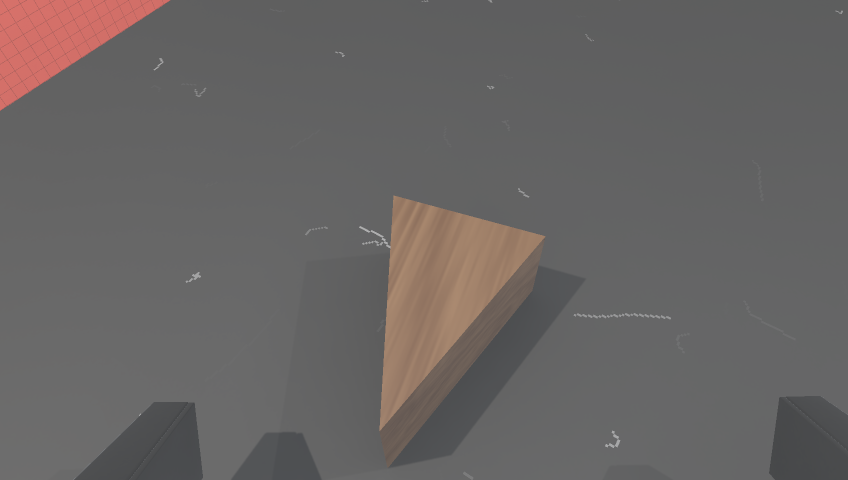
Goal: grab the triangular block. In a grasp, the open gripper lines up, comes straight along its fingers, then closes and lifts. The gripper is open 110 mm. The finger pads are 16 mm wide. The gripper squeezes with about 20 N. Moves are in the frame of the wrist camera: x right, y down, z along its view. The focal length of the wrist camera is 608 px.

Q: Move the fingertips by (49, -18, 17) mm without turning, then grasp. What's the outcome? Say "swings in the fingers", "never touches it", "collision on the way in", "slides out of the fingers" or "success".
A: collision on the way in
